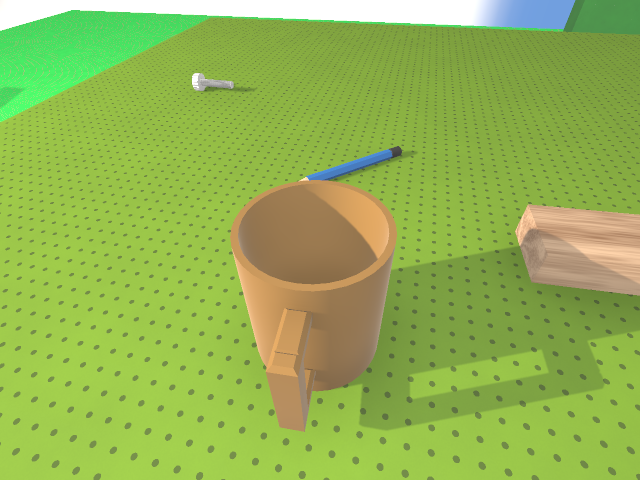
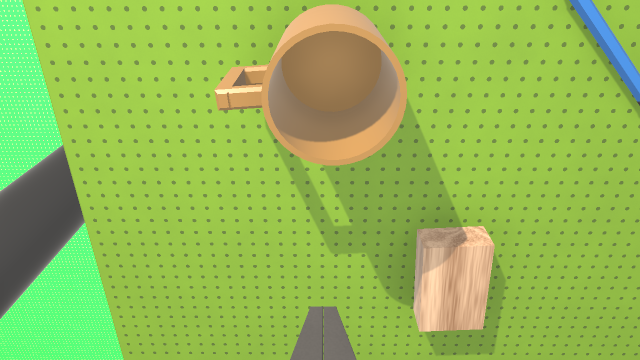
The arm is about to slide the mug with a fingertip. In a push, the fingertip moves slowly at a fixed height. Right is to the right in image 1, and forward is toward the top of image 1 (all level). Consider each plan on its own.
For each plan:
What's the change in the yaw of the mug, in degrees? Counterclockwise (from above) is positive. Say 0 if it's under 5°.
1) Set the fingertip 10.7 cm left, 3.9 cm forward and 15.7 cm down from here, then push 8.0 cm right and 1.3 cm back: -20
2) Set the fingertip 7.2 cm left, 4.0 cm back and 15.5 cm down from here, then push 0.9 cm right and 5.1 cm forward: -34
